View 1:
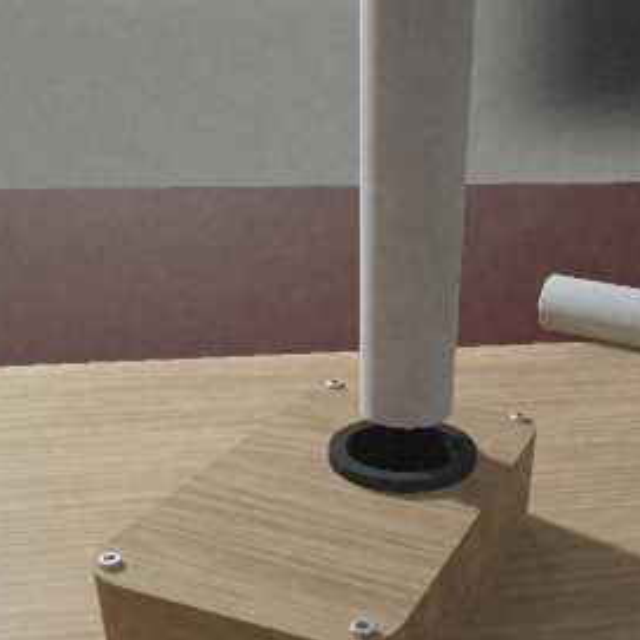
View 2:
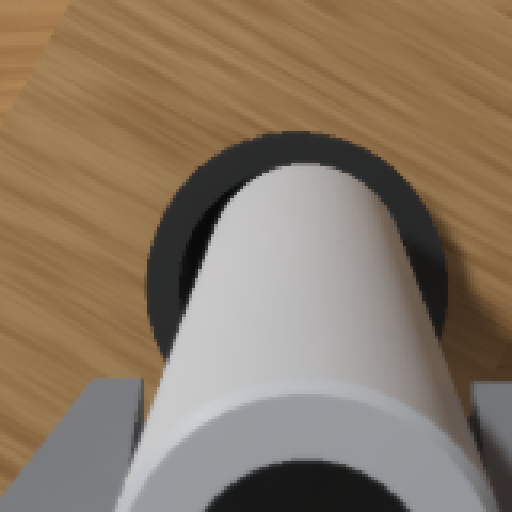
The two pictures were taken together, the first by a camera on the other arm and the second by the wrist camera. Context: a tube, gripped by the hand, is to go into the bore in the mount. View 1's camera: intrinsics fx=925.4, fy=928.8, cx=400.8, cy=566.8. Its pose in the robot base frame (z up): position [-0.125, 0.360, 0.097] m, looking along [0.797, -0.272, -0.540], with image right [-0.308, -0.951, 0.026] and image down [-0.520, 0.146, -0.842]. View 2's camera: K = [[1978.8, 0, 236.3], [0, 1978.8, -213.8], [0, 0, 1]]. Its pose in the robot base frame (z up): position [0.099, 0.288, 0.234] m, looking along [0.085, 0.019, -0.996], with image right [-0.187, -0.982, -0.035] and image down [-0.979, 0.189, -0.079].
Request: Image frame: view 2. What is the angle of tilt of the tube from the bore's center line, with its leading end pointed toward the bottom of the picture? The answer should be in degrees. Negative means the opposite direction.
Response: +1
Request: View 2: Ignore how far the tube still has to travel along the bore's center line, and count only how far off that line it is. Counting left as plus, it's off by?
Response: -1.1 mm
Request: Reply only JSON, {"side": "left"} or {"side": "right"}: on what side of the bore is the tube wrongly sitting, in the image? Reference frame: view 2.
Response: {"side": "right"}
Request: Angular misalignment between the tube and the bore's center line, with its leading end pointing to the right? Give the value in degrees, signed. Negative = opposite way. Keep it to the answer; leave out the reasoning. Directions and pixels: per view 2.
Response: 0
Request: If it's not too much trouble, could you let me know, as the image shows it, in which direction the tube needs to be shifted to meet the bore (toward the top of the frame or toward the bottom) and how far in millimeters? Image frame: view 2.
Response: Toward the bottom of the frame, 3.8 mm
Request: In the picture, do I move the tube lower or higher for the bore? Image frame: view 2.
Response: Move it lower in the picture.
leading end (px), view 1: [406, 409]
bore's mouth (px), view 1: [402, 446]
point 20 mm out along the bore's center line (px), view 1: [405, 362]
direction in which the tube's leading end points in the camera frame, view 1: [-0.02, 0.85, 0.53]
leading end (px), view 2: [306, 263]
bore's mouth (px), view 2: [296, 286]
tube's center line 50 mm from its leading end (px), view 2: [306, 348]
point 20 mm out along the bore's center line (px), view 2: [295, 320]
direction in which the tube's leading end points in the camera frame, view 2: [0.03, 0.09, 0.99]
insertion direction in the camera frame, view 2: [0.04, 0.08, 1.00]
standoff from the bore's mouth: 7.4 mm
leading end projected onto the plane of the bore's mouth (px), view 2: [306, 252]
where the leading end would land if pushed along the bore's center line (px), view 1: [405, 439]
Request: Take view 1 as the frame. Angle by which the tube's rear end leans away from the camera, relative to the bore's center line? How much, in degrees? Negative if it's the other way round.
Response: +1
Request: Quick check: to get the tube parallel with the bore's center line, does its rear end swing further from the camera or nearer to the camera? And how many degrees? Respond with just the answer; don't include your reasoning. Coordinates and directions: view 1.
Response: nearer, 1 degree
